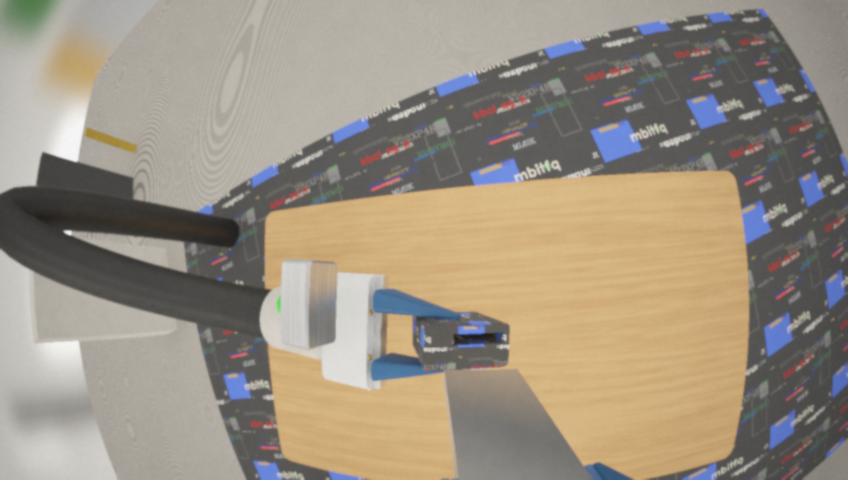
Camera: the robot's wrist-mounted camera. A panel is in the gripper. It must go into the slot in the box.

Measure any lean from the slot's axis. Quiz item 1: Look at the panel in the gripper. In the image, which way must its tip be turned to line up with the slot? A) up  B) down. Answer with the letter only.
B

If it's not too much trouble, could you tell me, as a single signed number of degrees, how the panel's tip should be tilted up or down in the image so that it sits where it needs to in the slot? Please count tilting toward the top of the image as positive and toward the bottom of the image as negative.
-6°

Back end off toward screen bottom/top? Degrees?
Toward screen bottom, 6°

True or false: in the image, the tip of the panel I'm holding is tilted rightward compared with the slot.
True

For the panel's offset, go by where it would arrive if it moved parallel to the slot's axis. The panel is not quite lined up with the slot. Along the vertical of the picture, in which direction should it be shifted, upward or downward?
Upward

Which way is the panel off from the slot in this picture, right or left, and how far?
Left, 20 mm

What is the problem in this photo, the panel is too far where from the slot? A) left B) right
A
